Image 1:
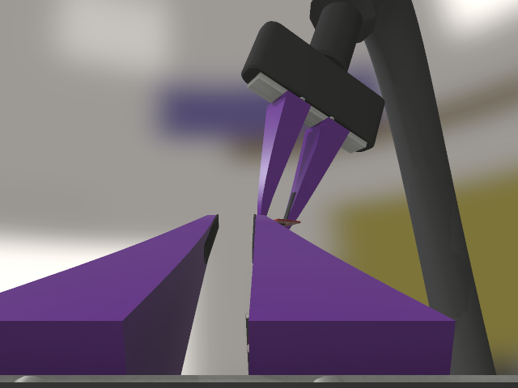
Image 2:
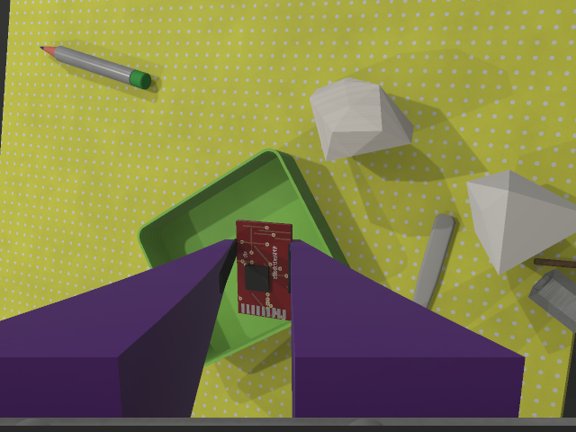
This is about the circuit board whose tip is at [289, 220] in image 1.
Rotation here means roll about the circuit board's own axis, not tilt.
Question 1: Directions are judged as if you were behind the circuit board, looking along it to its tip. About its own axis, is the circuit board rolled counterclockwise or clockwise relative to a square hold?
Clockwise
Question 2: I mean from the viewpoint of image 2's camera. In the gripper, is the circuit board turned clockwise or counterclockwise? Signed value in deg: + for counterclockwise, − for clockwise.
-19.7
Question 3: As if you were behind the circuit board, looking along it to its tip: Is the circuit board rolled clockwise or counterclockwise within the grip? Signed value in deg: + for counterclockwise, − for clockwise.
-19.7
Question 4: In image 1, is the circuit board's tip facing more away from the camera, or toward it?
Toward
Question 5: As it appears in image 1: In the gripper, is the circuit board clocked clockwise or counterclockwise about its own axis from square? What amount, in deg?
Counterclockwise, 19.7°
